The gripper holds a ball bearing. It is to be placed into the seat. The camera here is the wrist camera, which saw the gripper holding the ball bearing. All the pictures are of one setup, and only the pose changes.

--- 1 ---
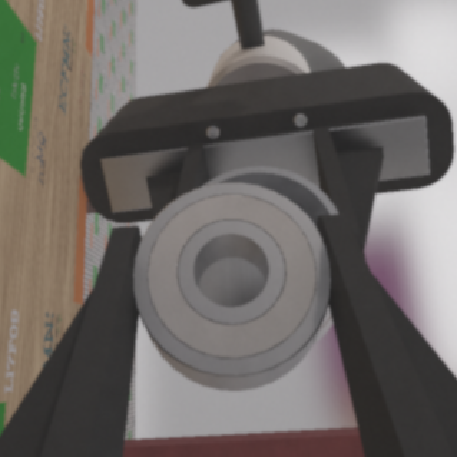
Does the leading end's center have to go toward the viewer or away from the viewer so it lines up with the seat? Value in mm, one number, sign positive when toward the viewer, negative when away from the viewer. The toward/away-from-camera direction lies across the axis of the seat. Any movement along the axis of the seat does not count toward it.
-13
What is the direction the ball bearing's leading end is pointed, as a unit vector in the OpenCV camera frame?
[0.05, 0.60, 0.80]

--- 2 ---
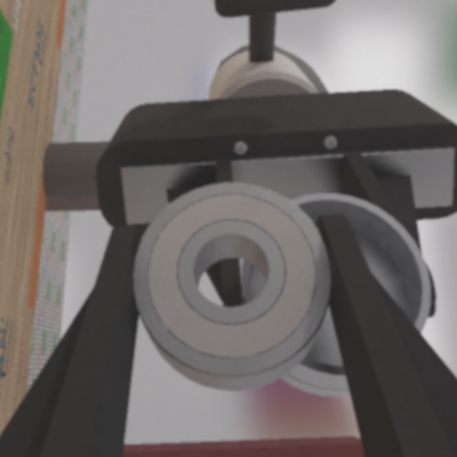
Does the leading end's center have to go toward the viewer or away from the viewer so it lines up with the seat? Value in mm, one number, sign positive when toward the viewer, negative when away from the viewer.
-12
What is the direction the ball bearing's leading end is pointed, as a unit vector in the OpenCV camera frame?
[0.05, 0.60, 0.80]

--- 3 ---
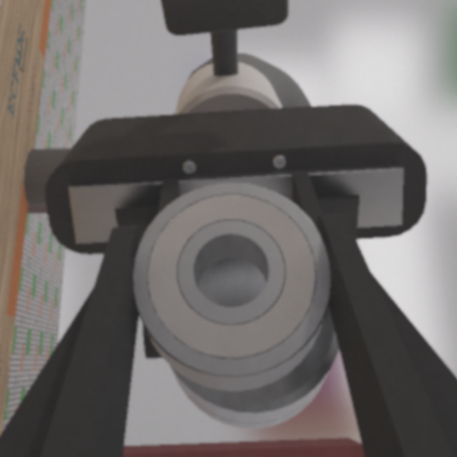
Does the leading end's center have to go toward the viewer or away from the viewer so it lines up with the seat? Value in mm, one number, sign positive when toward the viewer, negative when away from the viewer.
-1
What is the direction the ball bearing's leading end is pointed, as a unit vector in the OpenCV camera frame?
[0.05, 0.60, 0.80]

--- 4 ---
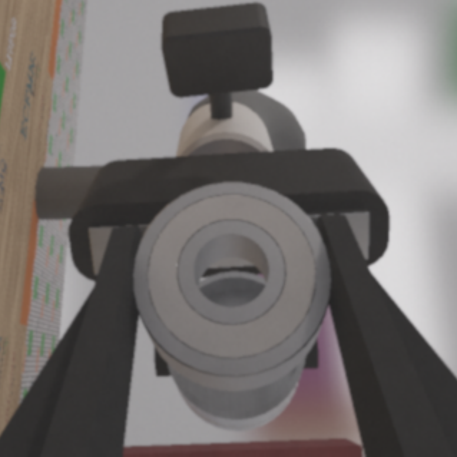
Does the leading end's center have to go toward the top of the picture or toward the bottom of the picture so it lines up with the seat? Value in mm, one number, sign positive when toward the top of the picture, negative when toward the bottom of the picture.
6
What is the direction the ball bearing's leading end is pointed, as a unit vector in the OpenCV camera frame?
[0.05, 0.60, 0.80]

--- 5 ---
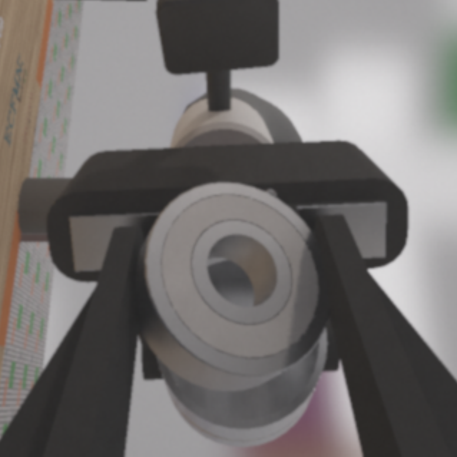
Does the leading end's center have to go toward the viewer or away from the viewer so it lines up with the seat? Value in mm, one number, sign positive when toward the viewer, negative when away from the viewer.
-1
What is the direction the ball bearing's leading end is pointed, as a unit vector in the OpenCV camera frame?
[-0.32, 0.58, 0.75]

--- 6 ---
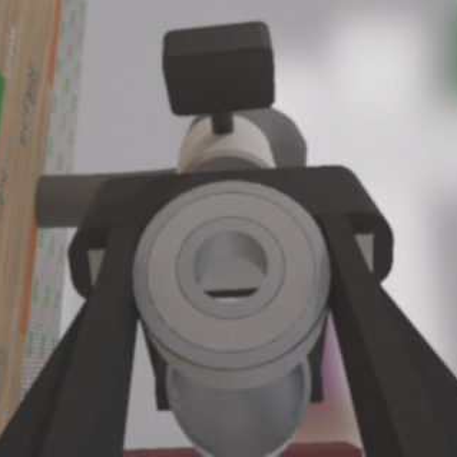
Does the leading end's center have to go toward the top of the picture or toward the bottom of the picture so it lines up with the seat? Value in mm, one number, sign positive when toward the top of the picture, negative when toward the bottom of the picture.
-3
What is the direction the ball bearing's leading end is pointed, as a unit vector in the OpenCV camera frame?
[0.08, 0.64, 0.76]

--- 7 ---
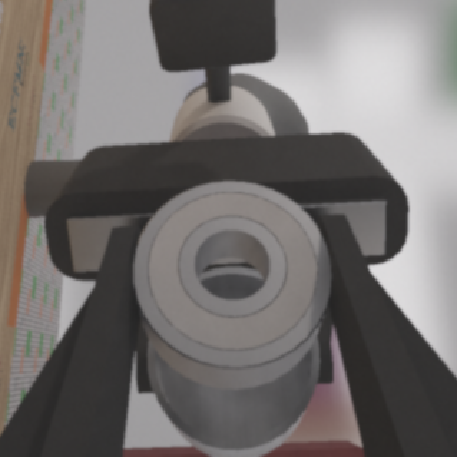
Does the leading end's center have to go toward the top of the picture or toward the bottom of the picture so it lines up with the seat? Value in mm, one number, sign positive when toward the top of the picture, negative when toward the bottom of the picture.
-4
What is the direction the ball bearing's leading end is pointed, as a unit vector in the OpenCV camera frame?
[0.00, 0.66, 0.75]
